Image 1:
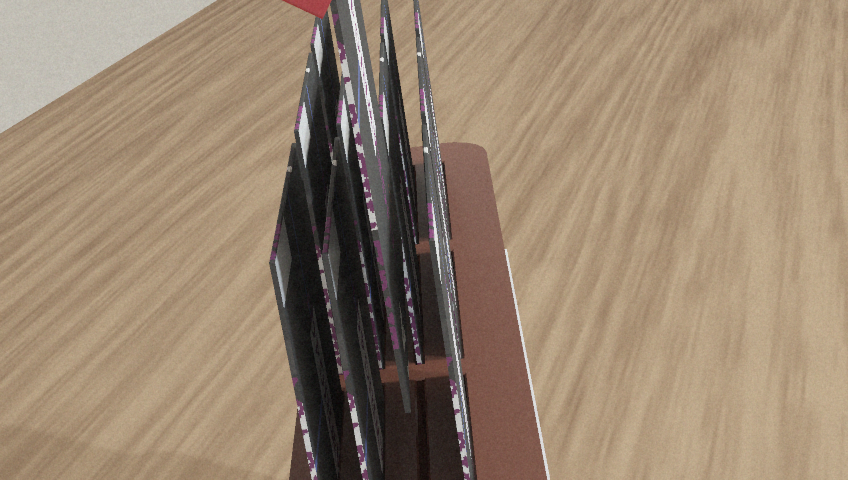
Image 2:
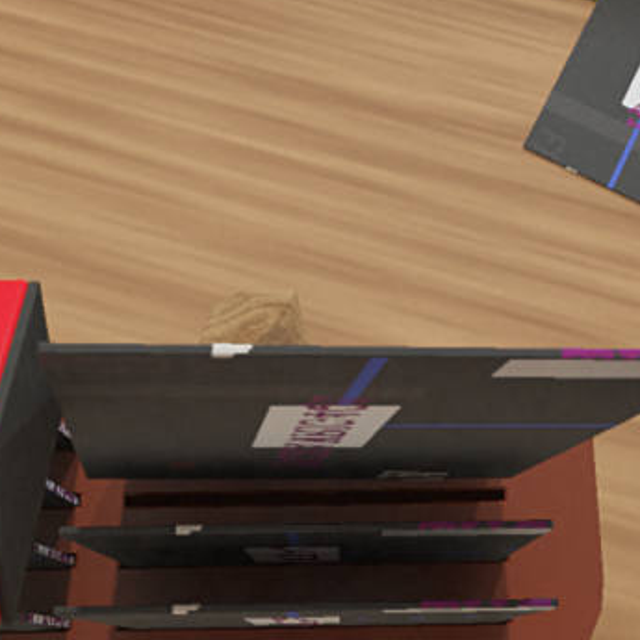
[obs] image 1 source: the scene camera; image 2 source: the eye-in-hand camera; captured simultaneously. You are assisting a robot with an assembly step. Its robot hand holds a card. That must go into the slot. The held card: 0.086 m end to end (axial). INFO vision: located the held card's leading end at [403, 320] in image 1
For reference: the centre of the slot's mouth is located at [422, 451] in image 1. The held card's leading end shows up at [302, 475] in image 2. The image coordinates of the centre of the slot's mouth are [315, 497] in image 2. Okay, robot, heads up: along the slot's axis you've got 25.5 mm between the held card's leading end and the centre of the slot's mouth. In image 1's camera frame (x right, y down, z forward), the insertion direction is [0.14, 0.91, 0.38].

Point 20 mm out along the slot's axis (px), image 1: [406, 352]
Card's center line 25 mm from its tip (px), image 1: [381, 193]
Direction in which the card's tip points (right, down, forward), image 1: [0.14, 0.86, 0.48]
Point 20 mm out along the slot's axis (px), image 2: [312, 482]
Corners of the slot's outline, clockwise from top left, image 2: [129, 494], [499, 489], [499, 501], [128, 506]
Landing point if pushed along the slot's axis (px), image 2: [306, 496]
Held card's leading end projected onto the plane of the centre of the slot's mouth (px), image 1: [424, 447]
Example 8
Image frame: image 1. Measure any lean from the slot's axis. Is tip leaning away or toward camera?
away
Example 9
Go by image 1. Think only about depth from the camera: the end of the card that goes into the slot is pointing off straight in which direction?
Away from the camera
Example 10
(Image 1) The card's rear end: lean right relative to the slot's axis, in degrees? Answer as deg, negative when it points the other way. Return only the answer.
-1
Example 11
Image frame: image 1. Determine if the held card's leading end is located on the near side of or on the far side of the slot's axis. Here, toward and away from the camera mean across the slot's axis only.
Far side
